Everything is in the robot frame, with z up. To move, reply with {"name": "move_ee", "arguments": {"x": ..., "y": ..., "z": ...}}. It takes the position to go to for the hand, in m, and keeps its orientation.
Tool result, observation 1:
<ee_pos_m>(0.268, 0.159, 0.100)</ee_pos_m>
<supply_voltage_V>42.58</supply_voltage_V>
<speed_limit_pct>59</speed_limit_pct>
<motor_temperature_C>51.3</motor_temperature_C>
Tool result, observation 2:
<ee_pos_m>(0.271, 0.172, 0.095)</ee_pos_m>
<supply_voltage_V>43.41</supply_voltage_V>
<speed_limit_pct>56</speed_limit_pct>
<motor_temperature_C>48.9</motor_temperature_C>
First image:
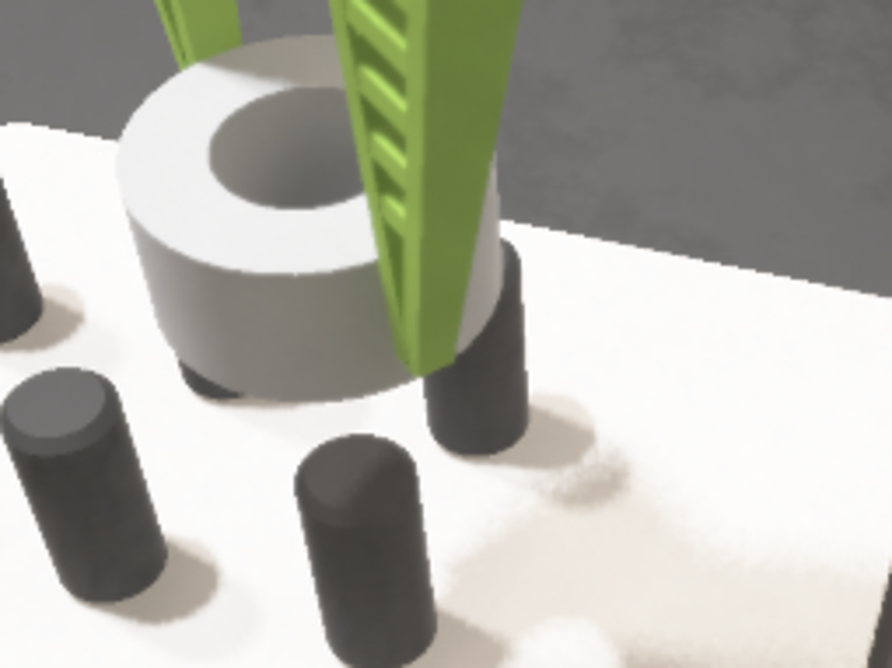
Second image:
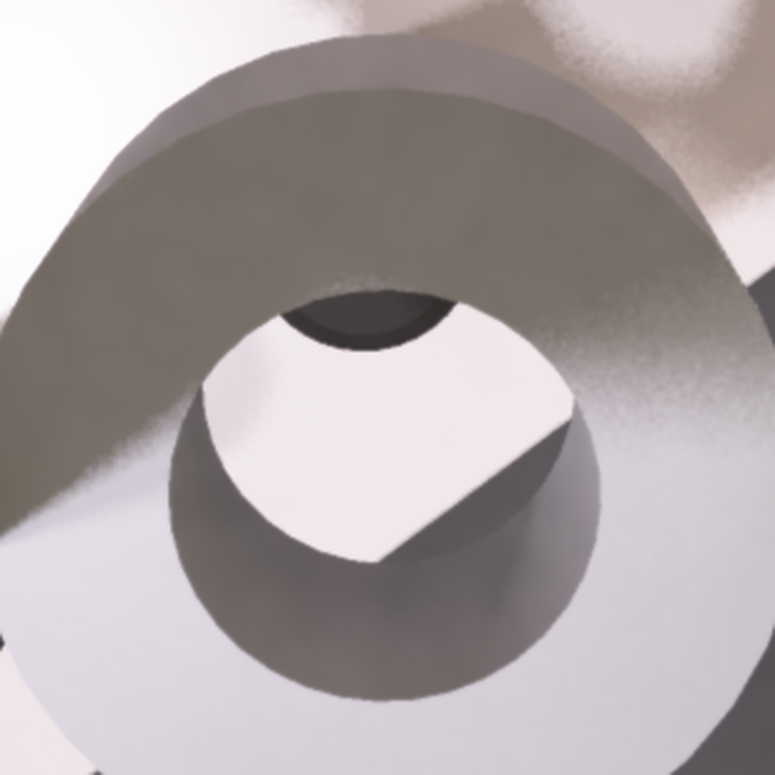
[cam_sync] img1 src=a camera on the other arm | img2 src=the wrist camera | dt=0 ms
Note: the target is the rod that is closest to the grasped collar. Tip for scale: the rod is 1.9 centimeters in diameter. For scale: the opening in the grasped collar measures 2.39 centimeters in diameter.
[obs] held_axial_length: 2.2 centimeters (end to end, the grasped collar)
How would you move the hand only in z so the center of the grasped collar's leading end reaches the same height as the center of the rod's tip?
{"name": "move_ee", "arguments": {"x": 0.271, "y": 0.172, "z": 0.055}}
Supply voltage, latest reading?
43.41 V
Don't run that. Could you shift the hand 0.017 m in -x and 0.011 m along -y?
{"name": "move_ee", "arguments": {"x": 0.254, "y": 0.161, "z": 0.095}}
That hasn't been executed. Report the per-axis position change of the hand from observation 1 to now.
(0.003, 0.013, -0.005)
